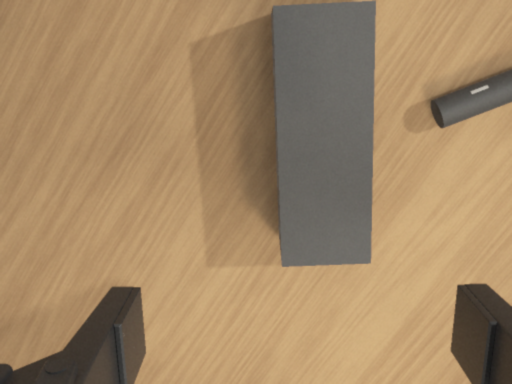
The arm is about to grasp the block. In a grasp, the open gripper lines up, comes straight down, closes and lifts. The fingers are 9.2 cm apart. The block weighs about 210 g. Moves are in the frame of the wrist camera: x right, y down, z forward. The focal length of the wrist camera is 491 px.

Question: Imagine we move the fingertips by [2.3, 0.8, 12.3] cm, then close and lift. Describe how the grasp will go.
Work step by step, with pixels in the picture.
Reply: Open fingertips: [236, 276] and [404, 275]
Their height above the table: 2.2 cm
Way in: clear.
Between the pads: nothing. They close 0.4 cm to the side of it.
Answer: The fingers miss it, and close on air.
